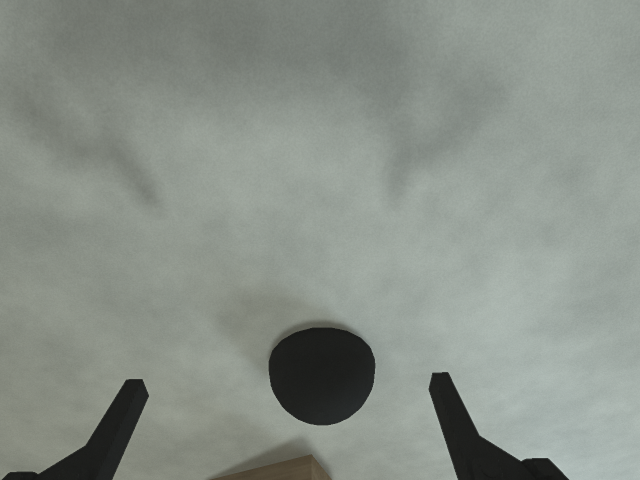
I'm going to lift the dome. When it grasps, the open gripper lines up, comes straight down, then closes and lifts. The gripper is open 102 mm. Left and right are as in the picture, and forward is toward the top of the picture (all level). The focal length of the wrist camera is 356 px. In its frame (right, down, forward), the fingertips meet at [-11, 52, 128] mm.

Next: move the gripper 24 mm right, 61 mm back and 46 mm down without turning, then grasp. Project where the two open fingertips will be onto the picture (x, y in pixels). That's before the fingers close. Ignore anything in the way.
[249, 385] and [431, 381]

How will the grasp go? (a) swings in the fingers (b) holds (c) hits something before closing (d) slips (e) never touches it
d
